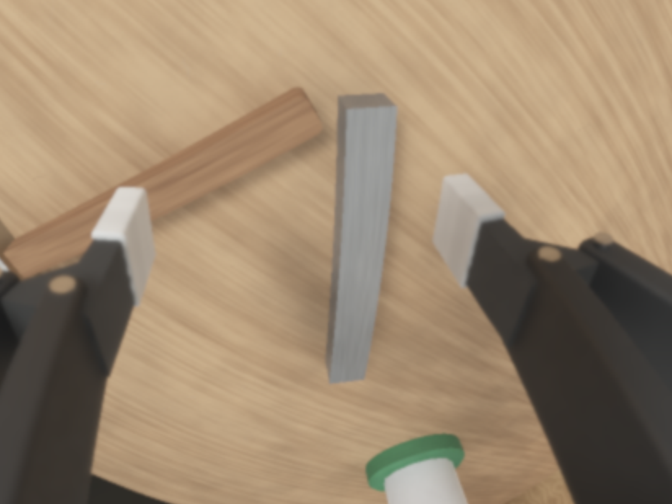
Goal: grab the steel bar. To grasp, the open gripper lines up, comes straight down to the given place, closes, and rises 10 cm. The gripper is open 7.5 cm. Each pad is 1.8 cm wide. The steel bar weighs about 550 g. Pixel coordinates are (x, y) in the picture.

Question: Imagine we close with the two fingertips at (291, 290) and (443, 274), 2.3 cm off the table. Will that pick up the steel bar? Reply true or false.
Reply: false
